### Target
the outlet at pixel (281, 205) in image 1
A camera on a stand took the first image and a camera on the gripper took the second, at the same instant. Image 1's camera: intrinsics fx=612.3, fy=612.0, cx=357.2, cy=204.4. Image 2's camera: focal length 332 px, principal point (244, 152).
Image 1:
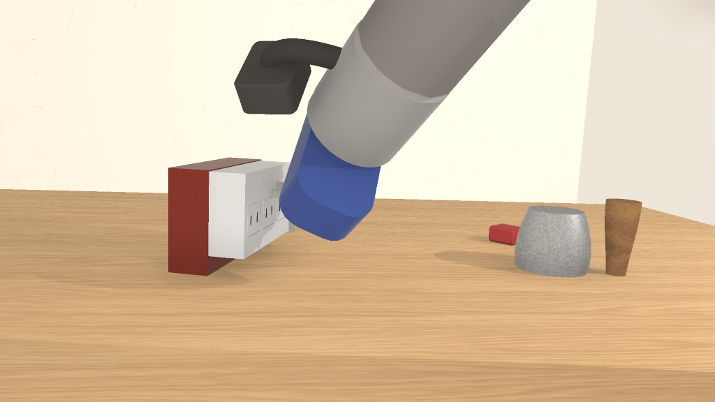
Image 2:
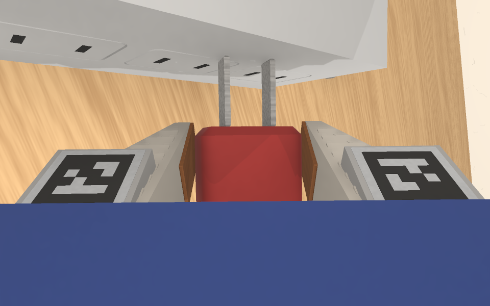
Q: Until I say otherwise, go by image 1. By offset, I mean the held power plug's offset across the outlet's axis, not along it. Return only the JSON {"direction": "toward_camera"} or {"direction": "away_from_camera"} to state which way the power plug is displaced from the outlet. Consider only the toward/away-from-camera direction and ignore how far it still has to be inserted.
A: {"direction": "toward_camera"}
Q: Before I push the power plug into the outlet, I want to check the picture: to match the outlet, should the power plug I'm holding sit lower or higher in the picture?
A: lower
